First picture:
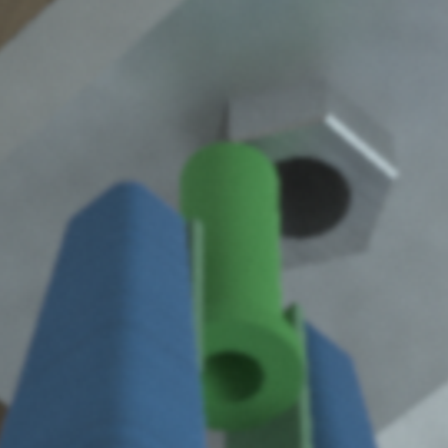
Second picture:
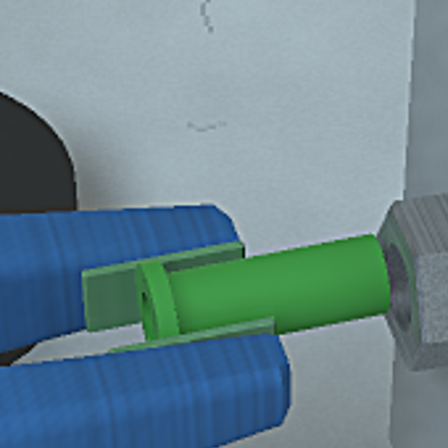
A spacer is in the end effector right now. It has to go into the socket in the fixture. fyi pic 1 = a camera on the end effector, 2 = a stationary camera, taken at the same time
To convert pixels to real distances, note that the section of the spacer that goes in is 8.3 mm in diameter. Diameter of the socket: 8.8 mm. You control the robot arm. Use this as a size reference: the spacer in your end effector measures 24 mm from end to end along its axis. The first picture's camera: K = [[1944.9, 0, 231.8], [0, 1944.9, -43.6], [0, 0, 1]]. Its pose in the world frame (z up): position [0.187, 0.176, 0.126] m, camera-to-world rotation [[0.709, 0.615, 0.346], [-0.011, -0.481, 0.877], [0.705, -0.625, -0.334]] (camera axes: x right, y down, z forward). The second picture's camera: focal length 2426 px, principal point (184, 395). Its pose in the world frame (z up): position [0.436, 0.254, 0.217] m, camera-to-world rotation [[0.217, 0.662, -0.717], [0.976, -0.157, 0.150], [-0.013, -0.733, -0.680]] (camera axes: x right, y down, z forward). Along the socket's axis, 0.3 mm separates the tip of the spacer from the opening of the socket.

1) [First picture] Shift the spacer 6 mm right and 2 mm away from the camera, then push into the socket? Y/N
No. Tilt the spacer's rear end 2.3 degrees towards the camera, pivoting on its leading end. Then make that move, and guide it straight in.
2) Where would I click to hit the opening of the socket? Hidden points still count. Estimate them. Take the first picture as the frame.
(300, 198)
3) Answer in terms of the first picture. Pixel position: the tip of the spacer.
(227, 181)
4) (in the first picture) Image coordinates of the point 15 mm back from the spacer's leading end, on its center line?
(228, 298)
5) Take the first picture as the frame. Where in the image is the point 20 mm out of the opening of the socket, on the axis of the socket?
(311, 351)
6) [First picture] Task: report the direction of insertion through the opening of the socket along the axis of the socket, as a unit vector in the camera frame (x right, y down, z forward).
[-0.01, -0.48, 0.88]
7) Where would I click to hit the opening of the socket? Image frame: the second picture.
(398, 288)
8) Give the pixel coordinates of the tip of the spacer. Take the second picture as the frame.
(377, 273)
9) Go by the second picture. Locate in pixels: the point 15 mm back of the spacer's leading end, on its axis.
(234, 302)
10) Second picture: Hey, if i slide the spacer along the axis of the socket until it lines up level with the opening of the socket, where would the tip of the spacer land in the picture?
(380, 273)
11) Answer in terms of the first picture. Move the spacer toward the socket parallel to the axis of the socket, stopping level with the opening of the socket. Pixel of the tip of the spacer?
(227, 179)
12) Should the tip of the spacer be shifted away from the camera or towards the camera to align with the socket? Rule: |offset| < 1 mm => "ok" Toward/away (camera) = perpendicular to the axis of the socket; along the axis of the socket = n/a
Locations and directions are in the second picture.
towards
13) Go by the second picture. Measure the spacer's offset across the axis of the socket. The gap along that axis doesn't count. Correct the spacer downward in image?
Yes
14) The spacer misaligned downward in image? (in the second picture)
No
